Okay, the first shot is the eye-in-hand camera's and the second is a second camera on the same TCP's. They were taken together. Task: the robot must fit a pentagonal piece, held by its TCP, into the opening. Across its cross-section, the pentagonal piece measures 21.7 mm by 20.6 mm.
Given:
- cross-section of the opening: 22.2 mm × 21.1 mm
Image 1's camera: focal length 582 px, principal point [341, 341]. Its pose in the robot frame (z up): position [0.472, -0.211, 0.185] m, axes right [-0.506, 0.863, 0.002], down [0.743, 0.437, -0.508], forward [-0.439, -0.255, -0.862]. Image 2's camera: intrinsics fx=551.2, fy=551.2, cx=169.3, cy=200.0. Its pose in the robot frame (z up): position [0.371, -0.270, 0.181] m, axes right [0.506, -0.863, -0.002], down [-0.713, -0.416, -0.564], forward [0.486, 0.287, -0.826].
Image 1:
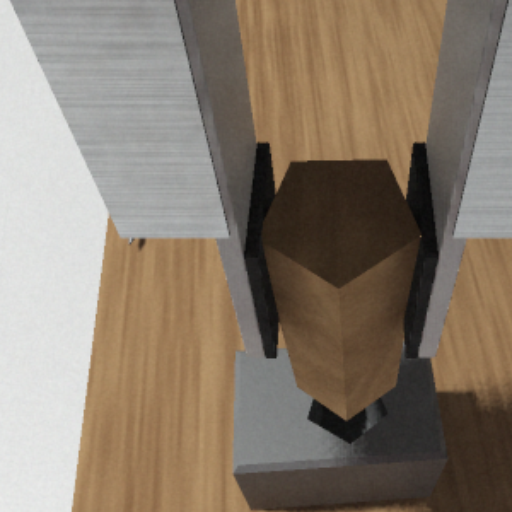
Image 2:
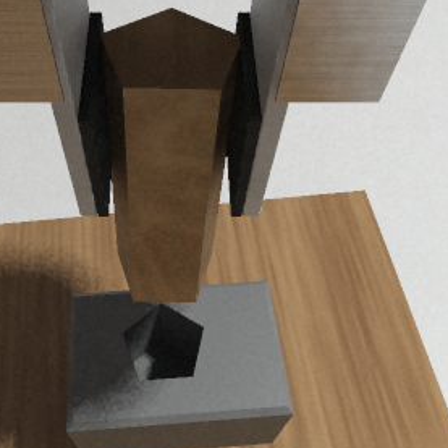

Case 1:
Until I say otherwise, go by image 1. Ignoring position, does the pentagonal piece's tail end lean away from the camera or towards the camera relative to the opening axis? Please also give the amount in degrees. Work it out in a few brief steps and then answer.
If it were straight, the pentagonal piece would be seen about 28° from end-on
It's seen about 22° from end-on
Its tail end leans 28 - 22 = 6° towards the camera, so its lower end points away from the camera
Final answer: towards, 6°
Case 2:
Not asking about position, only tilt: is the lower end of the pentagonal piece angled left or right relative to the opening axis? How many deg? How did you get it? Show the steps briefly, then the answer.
Lower end at [346, 371]
50 mm back along its center line: [340, 244]
If it were straight, that would be at [349, 215]
The difference has a component of 8.6 px left
At about 6.82 px/mm, that's 8.6 / 6.82 = 1.3 mm
Its tail end leans asin(1.3 / 50) = 1° that way, so its lower end points right
Final answer: right, 1°
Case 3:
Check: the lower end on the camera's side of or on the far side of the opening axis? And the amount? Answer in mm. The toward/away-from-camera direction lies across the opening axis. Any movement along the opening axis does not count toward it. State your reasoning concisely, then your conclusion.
Image 1: lower end at [346, 371], opening at [346, 404]
Image 2: lower end at [164, 266], opening at [164, 343]
Let g be the gap along the axis, d the offset away from image 1's camera, and s the offset to the right in image 1
s ≈ -0.3 mm
In image 1 it looks 7.2 mm out along the axis: 0.41 g + 0.91 d = 7.2
In image 2 it looks 16.8 mm out along the axis: 0.34 g - 0.94 d + 0.06 s = 16.8
Solving: g = 31.8 mm, d = -6.4 mm
Final answer: camera's side, 6.4 mm
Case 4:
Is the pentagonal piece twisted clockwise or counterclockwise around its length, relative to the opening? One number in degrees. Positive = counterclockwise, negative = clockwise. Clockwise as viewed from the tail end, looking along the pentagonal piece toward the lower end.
-4
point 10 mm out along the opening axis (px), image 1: [347, 388]
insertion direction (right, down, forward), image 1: [0.00, 0.51, 0.86]
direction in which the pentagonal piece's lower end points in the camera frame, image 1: [0.03, 0.41, 0.91]
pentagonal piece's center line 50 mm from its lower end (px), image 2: [170, 88]
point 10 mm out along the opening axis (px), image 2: [163, 329]
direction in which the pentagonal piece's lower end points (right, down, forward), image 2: [-0.03, 0.65, 0.76]
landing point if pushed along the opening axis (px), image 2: [165, 320]
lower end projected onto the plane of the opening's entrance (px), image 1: [345, 426]
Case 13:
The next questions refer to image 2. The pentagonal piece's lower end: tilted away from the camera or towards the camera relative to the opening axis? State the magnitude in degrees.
towards, 6°
